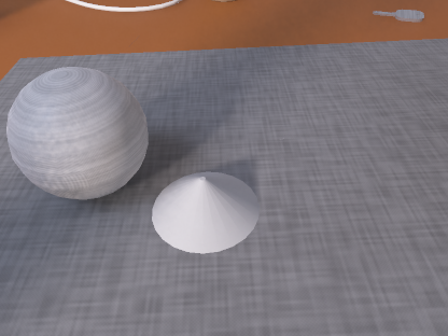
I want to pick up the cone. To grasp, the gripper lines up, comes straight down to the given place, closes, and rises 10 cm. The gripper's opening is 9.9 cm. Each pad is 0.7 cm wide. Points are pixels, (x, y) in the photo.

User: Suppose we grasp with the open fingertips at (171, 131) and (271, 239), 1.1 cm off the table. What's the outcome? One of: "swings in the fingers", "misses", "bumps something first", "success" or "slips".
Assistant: slips
